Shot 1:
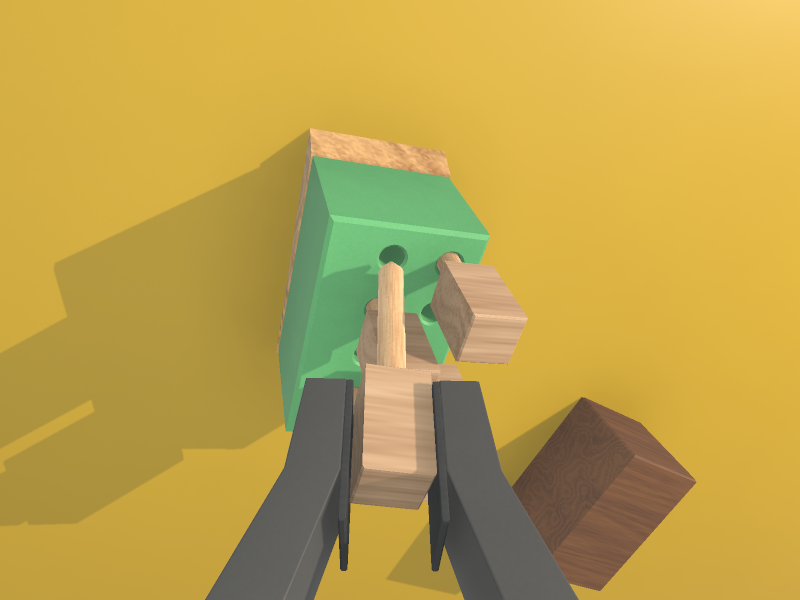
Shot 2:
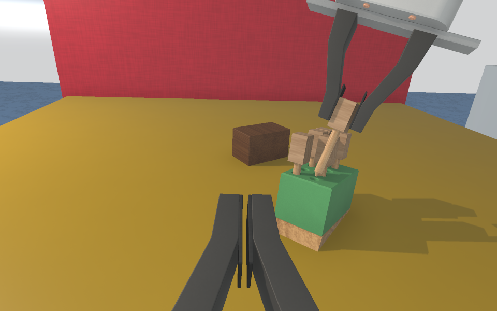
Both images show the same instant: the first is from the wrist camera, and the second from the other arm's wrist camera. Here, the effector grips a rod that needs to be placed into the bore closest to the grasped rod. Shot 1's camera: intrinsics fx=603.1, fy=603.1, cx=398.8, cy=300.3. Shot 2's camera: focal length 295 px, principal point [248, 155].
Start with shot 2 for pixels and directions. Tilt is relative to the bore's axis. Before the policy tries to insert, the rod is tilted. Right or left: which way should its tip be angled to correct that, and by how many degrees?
Right, 12 degrees

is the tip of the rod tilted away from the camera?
no

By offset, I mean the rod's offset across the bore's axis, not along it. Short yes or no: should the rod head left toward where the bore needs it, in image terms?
Yes
